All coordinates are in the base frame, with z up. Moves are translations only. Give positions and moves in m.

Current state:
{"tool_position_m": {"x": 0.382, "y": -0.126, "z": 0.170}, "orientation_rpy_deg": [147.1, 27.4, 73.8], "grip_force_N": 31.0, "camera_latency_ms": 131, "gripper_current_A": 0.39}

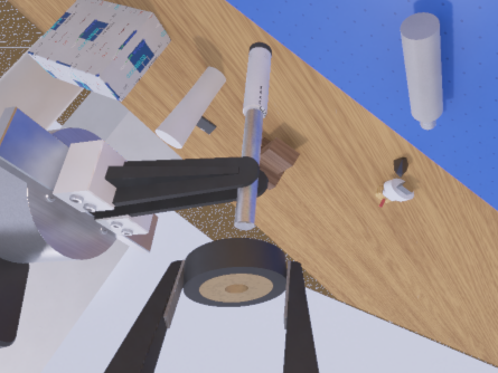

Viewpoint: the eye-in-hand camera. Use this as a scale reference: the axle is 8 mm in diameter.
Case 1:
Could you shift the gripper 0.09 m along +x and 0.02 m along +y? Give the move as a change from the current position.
{"x": 0.090, "y": 0.020, "z": 0.000}
